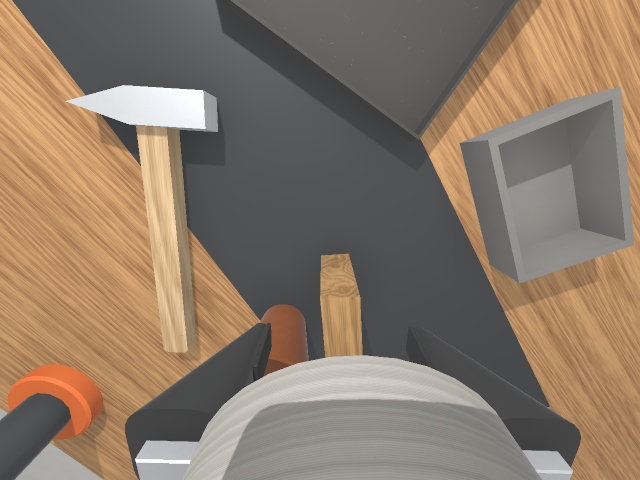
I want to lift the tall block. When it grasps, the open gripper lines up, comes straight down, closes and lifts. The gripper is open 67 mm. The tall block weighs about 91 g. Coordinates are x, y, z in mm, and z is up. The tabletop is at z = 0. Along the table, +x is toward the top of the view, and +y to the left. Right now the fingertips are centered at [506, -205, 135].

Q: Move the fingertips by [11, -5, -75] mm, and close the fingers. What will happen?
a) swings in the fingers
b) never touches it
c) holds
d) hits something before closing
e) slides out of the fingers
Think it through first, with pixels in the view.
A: Open fingertips: [294, 259] and [385, 261]
Their height above the table: 61 mm
Way in: clear.
Between the pads: nothing. They close 9 mm to the side of it.
Answer: b
